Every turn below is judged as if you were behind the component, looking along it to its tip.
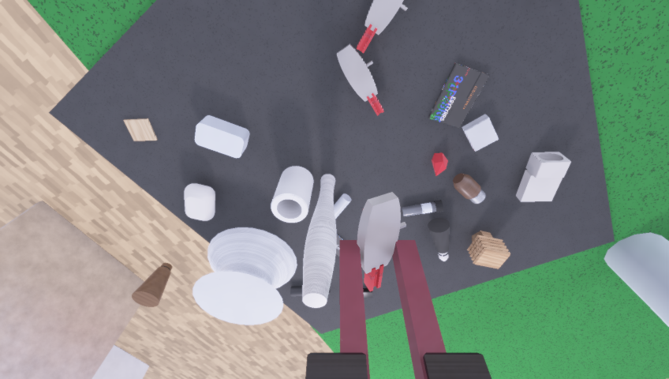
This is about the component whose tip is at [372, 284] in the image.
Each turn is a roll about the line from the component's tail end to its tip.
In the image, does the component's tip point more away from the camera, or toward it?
away

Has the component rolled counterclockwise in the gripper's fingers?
yes

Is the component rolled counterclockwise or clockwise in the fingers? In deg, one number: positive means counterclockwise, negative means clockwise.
+25
